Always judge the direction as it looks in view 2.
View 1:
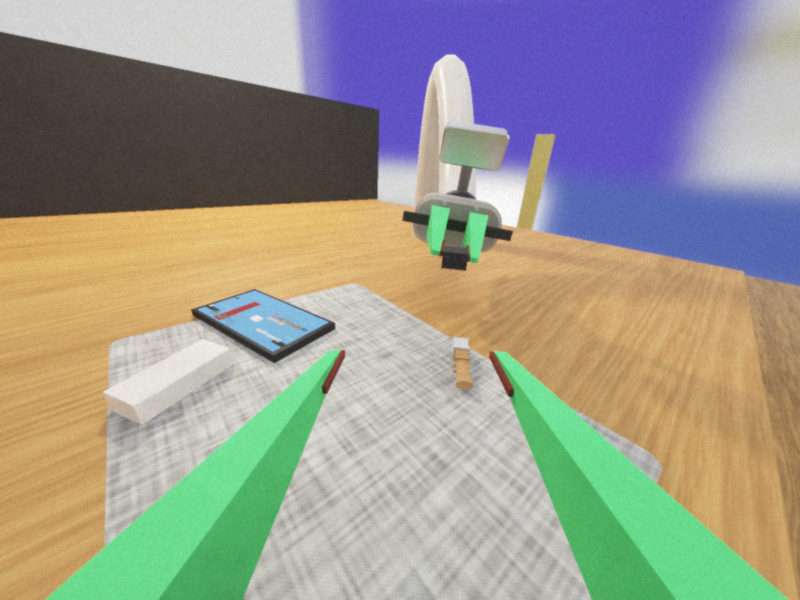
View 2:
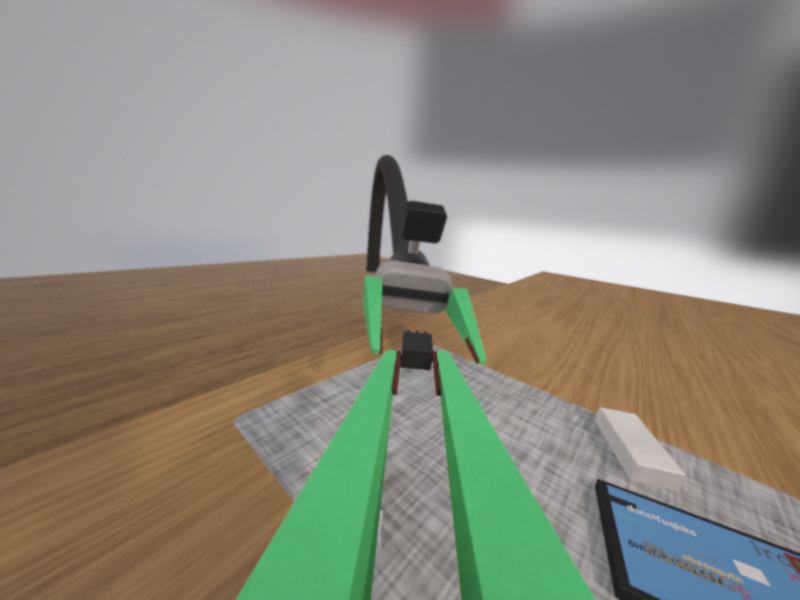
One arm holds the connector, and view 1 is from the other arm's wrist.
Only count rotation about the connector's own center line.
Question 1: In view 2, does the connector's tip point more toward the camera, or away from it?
Away
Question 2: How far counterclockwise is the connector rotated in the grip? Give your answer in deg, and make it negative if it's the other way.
-5.5
